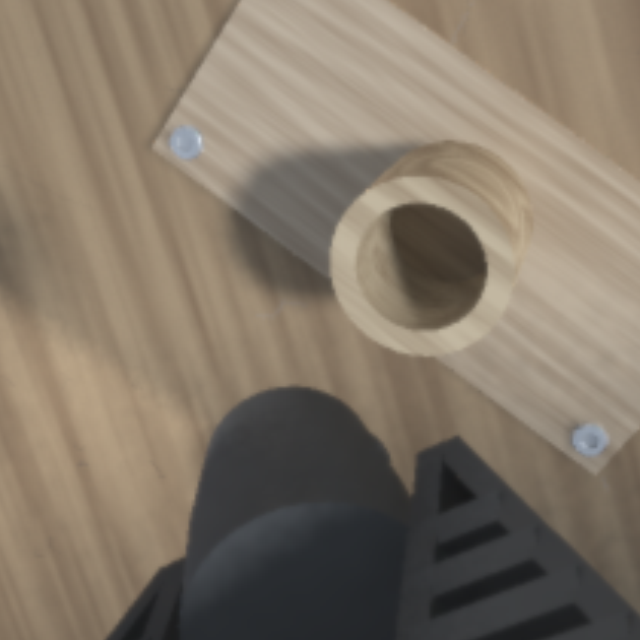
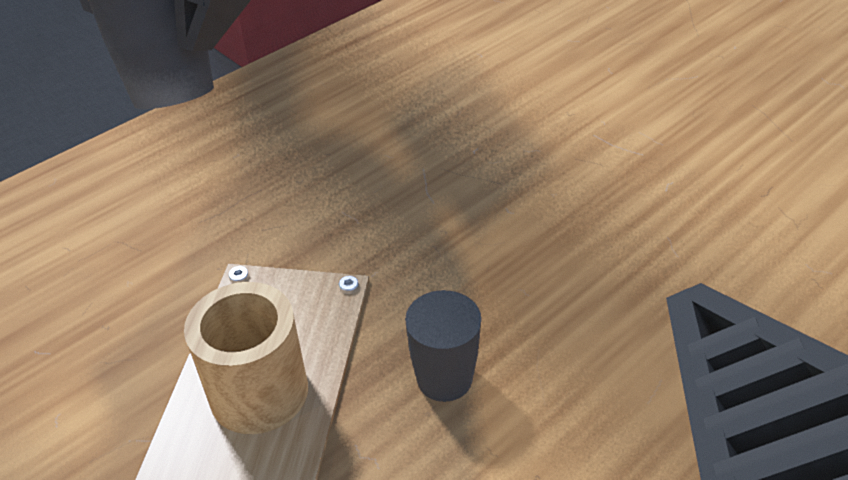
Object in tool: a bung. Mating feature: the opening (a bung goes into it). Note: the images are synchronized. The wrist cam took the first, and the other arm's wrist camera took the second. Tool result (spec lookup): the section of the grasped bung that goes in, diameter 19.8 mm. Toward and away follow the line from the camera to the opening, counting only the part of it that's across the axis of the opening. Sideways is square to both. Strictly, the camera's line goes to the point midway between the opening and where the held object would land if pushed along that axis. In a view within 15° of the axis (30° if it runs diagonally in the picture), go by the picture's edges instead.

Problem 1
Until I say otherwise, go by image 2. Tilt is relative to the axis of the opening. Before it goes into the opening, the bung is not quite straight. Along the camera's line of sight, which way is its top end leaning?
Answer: Away from the camera
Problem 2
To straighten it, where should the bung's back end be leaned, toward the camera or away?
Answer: It should be leaned toward the camera.
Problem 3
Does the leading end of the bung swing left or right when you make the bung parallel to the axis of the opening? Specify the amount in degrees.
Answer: left, 1 degree
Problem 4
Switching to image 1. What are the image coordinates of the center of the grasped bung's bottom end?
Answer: [290, 464]
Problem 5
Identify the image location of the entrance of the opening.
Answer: [420, 267]
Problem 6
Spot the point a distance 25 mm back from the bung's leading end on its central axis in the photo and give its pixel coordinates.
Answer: [315, 608]
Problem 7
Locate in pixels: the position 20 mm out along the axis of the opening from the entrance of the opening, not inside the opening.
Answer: [394, 306]
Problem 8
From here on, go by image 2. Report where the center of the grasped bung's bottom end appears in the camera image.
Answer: [174, 96]
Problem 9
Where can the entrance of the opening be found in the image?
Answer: [239, 321]
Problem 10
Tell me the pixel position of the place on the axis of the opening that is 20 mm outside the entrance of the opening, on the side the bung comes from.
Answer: [224, 269]
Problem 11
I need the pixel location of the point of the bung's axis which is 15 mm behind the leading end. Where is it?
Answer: [152, 23]
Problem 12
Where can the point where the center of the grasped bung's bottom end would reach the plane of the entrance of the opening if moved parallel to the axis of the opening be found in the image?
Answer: [238, 321]
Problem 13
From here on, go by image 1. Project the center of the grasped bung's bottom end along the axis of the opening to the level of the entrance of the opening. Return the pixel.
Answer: [420, 266]
